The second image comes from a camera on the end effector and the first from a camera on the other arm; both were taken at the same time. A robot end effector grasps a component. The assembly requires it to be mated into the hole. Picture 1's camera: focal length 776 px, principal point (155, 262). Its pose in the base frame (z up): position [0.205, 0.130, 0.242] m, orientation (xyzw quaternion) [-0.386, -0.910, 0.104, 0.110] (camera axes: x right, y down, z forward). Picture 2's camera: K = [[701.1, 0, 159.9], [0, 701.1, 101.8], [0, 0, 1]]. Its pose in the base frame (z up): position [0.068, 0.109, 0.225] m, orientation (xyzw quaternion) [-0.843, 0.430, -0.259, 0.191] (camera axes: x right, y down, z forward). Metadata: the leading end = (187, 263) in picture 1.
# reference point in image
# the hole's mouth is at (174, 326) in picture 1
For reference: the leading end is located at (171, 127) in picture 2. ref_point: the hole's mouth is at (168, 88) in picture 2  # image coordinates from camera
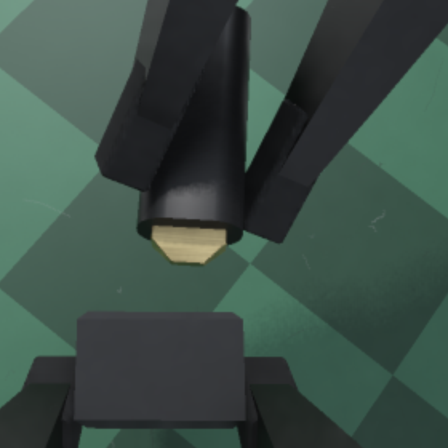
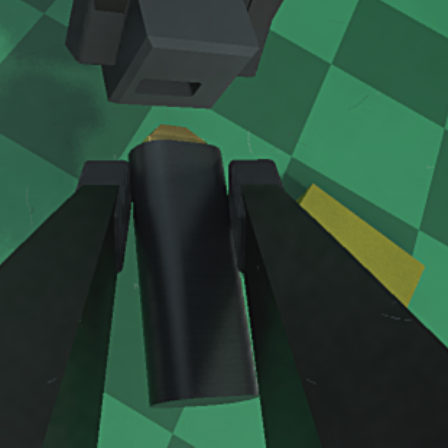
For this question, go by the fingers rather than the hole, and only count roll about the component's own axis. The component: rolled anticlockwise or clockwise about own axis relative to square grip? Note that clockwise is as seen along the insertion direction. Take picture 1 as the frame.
Clockwise
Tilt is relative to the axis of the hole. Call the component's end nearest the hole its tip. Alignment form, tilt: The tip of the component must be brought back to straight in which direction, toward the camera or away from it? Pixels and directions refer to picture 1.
The tip must be brought back 5° away from the camera.
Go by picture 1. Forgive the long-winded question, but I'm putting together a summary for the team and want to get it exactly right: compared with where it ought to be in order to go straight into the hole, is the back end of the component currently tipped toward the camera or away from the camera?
Away
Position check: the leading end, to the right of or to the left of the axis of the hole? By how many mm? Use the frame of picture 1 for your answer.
Right, 2.5 mm
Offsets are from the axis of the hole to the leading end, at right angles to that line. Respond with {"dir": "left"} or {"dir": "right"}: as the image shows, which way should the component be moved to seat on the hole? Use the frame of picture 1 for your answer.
{"dir": "left"}
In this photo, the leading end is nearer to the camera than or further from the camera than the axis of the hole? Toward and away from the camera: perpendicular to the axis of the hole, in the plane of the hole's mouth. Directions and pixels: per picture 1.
Nearer
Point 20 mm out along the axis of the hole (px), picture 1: (174, 226)
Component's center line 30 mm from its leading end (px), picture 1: (196, 127)
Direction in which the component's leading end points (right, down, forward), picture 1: [-0.08, 0.93, -0.35]
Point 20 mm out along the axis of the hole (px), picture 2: (187, 163)
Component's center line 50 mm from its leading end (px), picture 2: (200, 366)
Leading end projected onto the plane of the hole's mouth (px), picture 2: (160, 83)
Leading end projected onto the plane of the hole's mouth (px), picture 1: (187, 325)
